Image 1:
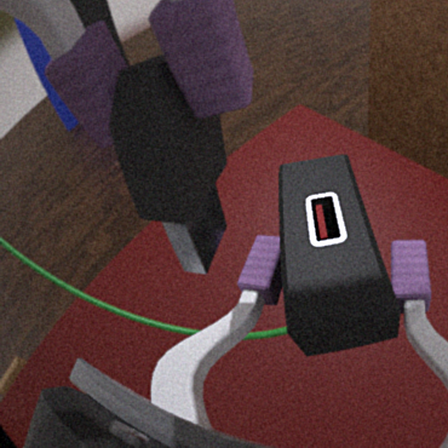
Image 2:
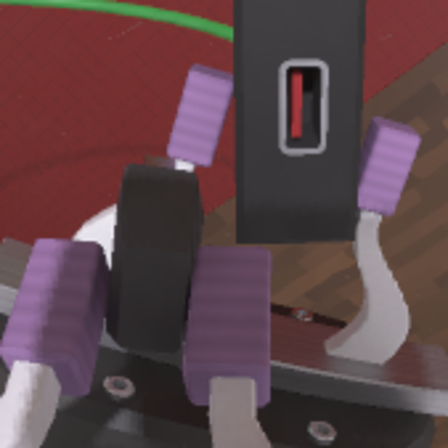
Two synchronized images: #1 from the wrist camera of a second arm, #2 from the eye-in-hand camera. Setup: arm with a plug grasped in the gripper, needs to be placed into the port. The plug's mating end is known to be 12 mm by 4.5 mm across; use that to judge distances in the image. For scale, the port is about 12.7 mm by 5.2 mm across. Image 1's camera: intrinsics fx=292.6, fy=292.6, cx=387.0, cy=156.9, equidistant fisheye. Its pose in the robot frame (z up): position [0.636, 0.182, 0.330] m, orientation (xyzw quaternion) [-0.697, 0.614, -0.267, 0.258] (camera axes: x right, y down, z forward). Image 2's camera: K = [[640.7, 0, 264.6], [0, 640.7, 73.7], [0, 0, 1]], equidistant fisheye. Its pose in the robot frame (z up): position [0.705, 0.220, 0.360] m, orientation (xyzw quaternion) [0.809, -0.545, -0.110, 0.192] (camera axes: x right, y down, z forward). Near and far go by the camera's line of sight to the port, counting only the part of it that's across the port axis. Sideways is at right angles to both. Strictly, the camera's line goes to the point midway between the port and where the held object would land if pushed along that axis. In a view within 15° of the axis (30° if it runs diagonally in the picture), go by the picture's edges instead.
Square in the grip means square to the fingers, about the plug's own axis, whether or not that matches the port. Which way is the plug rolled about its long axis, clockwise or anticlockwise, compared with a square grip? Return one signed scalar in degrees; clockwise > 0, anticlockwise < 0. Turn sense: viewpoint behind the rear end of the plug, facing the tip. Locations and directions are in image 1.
9
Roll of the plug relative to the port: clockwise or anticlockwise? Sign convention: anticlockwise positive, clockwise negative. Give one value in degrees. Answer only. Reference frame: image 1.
-10
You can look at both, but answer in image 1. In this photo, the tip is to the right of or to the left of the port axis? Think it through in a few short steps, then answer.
Tip at (206,247), port at (324,217)
Gap along the axis ≈ 8.0 mm
Pushed straight in, it lands at (224,273)
Its miss has a component of 115.7 px to the left
Scale that way ≈ 4.91 px/mm
Offset = 115.7 / 4.91 = 23.6 mm
Answer: Left
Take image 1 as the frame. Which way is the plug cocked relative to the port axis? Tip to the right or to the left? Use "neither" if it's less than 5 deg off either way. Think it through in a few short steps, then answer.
Tip at (206,247)
30 mm back along its center line: (162,68)
If it were straight, that would be at (128,81)
The difference has a component of 32.5 px to the right
At about 7.4 px/mm, that's 32.5 / 7.4 = 4.4 mm
Its rear end leans asin(4.4 / 30) = 8° that way, so its tip points to the left
Answer: Left
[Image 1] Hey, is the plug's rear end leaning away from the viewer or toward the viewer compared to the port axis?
Away
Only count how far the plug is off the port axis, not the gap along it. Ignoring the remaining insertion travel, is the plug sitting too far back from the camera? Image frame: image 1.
No.
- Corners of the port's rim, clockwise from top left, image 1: (309,199), (332,195), (342,237), (316,242)
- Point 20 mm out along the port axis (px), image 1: (309,135)
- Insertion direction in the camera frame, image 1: [-0.01, 0.81, 0.59]
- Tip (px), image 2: (154,196)
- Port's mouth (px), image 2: (303,108)
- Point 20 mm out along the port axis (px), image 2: (319,159)
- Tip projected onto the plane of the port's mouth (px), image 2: (161,174)
